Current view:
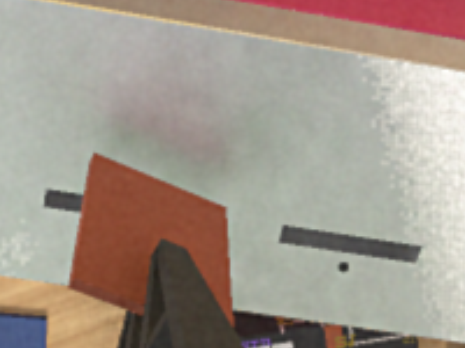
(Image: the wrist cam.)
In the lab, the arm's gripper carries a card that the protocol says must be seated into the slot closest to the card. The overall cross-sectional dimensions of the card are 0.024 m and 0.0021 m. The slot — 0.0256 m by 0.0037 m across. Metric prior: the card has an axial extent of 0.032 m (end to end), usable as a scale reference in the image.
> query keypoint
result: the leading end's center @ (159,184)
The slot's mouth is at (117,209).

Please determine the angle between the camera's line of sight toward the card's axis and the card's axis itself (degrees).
33°
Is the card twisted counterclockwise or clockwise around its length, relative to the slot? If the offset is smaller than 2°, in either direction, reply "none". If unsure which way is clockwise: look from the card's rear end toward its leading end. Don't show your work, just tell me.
Clockwise
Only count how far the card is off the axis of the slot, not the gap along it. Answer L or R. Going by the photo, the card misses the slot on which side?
R
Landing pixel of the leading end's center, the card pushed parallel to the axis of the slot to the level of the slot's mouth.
(158,168)
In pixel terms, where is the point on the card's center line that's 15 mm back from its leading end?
(156,239)
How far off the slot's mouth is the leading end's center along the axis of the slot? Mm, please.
6.2 mm
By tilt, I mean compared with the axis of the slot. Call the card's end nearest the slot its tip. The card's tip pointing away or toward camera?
toward
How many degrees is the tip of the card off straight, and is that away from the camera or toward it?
8°, toward the camera
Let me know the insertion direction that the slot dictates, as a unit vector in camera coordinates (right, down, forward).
[0.00, -0.48, 0.87]
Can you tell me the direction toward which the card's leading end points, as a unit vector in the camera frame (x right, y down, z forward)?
[0.03, -0.61, 0.80]
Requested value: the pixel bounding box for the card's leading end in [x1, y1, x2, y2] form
[89, 151, 226, 215]
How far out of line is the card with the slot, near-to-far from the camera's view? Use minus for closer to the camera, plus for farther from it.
-8.0 mm
